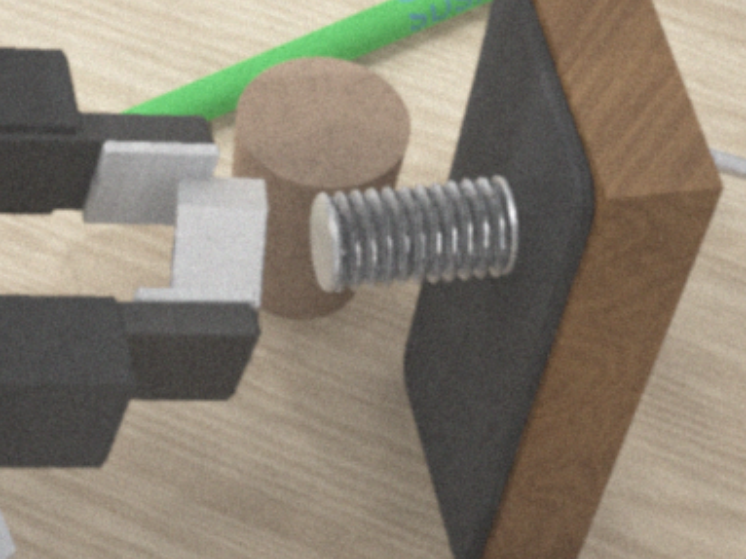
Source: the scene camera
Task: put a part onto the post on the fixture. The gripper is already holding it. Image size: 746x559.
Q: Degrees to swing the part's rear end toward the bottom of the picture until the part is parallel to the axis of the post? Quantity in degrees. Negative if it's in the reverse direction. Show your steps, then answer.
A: Leading end at (258,273)
10 mm back along its center line: (194,268)
If it were straight, that would be at (195,279)
The difference has a component of 11.0 px toward the top of the picture
At about 6.41 px/mm, that's 11.0 / 6.41 = 1.7 mm
Its rear end leans asin(1.7 / 10) = 10° that way, so its leading end points toward the bottom of the picture
So: +10
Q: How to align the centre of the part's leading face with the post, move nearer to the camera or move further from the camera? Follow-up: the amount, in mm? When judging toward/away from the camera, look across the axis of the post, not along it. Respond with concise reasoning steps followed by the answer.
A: Leading end at (258,273), post at (321,243)
Gap along the axis ≈ 10.2 mm
Pushed straight on, it lands at (322,266)
Its miss has a component of 1.2 px further from the camera
Scale that way ≈ 1.46 px/mm
Offset = 1.2 / 1.46 = 0.8 mm
So: Nearer, 0.8 mm
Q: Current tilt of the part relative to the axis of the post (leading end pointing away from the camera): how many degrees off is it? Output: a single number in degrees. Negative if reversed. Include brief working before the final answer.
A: Leading end at (258,273)
10 mm back along its center line: (194,268)
If it were straight, that would be at (195,279)
The difference has a component of 1.7 px further from the camera
At about 1.14 px/mm, that's 1.7 / 1.14 = 1.5 mm
Its rear end leans asin(1.5 / 10) = 9° that way, so its leading end points nearer to the camera
So: -9
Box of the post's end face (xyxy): [310, 197, 332, 289]
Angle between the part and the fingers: 17 degrees
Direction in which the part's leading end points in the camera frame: [1.00, 0.08, -0.04]
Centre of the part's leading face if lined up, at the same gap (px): (257,249)
